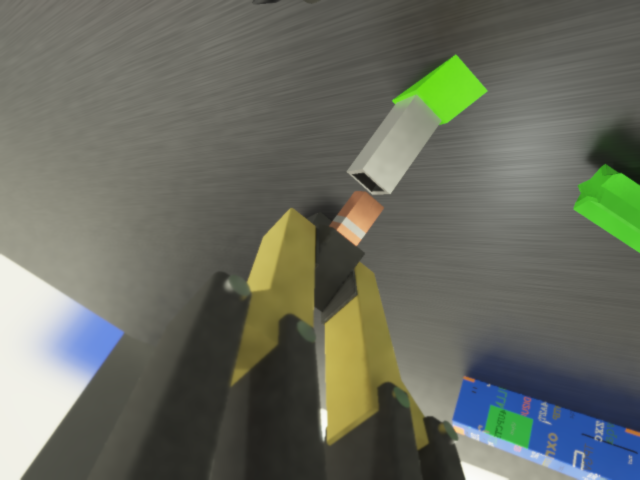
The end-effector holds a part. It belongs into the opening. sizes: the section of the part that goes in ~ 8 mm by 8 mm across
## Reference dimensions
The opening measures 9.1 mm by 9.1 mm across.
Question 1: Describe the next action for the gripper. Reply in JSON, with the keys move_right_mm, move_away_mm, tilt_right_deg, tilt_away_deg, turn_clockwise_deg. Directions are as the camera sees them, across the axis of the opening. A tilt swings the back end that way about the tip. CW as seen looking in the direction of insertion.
{"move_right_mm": -3.4, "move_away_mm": 3.5, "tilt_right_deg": 1, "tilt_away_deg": -3, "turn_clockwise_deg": 1}

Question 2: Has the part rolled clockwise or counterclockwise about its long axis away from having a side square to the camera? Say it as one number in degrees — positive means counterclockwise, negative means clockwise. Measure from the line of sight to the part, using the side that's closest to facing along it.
-20.4

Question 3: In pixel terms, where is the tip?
[369, 198]

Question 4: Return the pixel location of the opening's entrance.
[367, 182]

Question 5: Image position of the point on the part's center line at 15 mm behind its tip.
[340, 238]

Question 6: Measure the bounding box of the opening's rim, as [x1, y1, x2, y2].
[351, 172, 384, 191]

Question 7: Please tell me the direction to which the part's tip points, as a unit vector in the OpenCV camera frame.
[0.59, -0.80, 0.08]

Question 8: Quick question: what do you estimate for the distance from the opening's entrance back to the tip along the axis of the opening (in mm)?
5.0

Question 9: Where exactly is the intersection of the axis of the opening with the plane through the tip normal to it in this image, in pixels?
[358, 195]

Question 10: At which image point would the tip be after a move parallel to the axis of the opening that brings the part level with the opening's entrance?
[378, 185]
